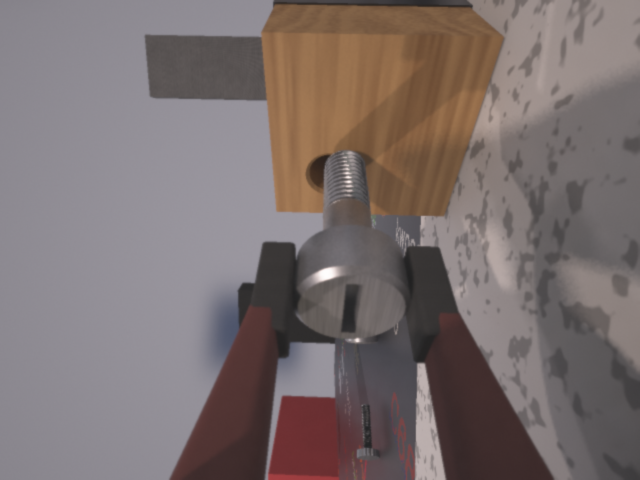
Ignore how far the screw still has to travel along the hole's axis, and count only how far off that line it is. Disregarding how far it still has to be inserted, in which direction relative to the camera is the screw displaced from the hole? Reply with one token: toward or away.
toward
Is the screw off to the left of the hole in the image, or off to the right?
It's off to the right.
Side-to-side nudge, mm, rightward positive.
-6.0 mm
